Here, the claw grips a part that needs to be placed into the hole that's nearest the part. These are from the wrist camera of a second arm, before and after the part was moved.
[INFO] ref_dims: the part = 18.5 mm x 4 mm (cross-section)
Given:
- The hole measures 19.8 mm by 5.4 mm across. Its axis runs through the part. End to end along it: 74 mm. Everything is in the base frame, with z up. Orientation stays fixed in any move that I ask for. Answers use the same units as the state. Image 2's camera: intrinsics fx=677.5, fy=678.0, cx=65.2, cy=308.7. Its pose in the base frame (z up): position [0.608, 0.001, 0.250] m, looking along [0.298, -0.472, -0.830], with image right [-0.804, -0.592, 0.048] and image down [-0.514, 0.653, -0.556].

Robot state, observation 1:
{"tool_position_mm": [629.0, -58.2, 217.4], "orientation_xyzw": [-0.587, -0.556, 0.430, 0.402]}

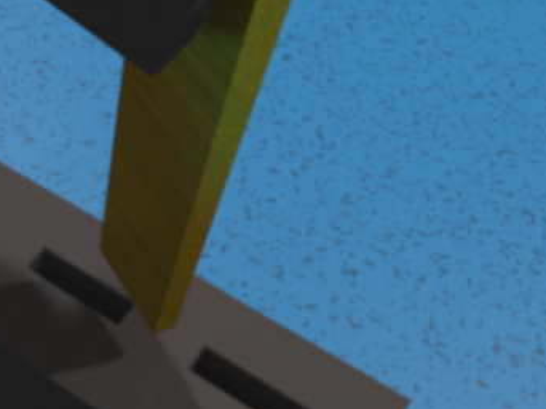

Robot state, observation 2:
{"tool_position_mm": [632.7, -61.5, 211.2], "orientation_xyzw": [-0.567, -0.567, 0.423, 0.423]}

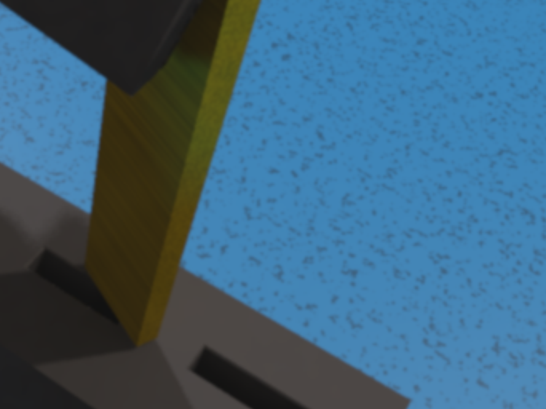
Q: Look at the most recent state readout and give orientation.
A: [-0.567, -0.567, 0.423, 0.423]

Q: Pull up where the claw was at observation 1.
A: [629.0, -58.2, 217.4]

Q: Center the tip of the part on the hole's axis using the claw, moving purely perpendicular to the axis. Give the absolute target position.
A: [640.5, -60.6, 211.2]

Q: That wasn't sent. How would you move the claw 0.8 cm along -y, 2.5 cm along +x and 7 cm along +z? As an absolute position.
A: [657.7, -69.5, 281.2]
